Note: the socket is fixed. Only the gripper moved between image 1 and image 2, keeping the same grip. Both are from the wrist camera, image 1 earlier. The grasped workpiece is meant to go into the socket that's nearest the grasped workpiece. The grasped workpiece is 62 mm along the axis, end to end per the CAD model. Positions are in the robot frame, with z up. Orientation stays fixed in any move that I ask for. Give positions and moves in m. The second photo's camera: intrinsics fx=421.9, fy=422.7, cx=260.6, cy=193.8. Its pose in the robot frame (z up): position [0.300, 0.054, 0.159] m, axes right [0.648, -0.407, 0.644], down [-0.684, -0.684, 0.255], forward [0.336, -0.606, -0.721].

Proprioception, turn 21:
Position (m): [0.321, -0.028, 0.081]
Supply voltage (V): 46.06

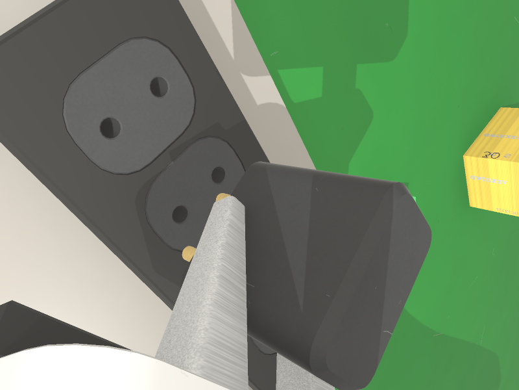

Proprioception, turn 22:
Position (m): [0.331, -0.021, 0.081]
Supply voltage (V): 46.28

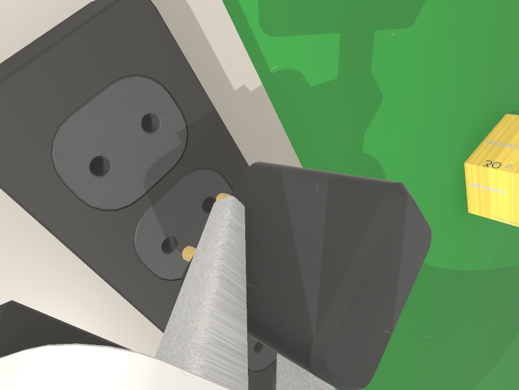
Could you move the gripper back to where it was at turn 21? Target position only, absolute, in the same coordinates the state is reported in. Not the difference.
[0.321, -0.028, 0.081]
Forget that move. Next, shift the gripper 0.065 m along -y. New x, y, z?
[0.331, -0.086, 0.081]
